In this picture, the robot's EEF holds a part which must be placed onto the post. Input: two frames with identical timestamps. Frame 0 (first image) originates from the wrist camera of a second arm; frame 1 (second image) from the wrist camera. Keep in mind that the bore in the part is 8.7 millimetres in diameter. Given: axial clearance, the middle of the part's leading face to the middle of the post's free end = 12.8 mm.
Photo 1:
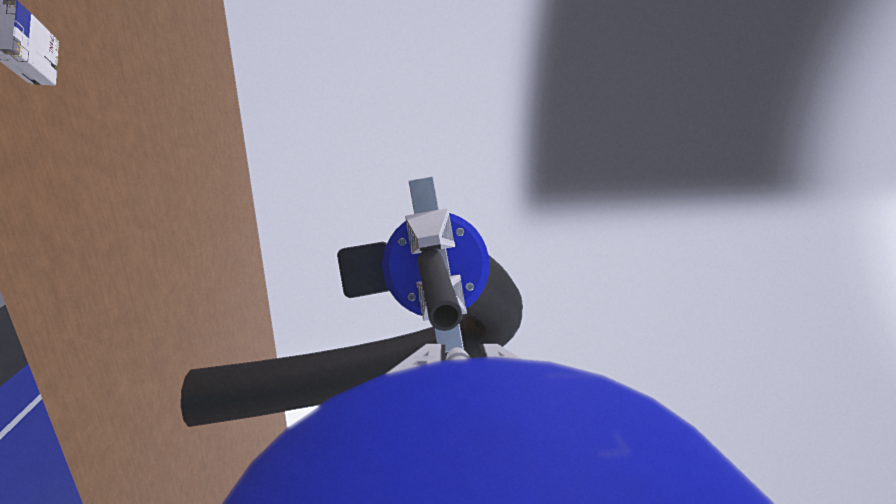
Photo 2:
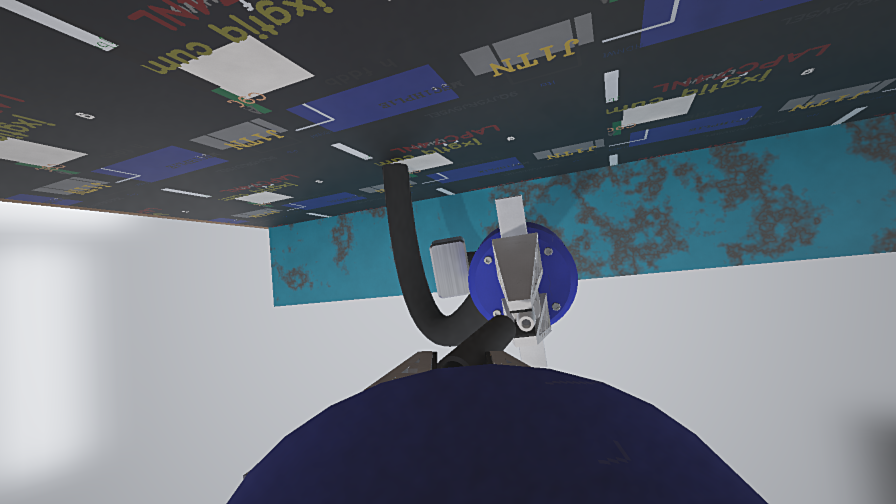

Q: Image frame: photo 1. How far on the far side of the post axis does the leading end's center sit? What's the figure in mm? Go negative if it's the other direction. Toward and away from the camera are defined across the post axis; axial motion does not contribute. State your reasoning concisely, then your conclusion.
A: Photo 1: leading end at [445, 316], post at [456, 357]
Photo 2: leading end at [501, 328], post at [526, 323]
Let g be the gap along the axis, d the offset away from photo 1's camera, and s the offset to the right in photo 1
s ≈ -0.5 mm
In photo 1 it looks 14.0 mm out along the axis: 0.4 g - 0.91 d = 14.0
In photo 2 it looks -9.5 mm across the axis (right is positive): 1.0 d - 0.1 s = -9.5
Solving: g = 13.3 mm, d = -9.6 mm
So: -9.6
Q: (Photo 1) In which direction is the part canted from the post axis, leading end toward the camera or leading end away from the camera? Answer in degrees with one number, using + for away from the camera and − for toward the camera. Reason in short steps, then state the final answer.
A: Leading end at [445, 316]
50 mm back along its center line: [431, 263]
If it were straight, that would be at [438, 282]
The difference has a component of 20.6 px toward the camera
At about 2.15 px/mm, that's 20.6 / 2.15 = 9.6 mm
Its back end leans asin(9.6 / 50) = 11° that way, so its leading end points away from the camera
So: 11
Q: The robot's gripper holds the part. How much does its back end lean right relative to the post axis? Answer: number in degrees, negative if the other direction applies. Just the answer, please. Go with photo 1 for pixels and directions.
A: -1
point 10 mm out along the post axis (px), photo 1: [454, 345]
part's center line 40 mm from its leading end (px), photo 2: [470, 360]
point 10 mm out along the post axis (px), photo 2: [526, 330]
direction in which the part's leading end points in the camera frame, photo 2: [0.36, -0.07, 0.93]
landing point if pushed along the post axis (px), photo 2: [503, 320]
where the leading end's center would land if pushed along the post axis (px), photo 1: [448, 329]
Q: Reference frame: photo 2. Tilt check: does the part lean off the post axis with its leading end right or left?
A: right
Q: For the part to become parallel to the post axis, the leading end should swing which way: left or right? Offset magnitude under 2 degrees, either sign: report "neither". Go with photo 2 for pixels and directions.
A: left
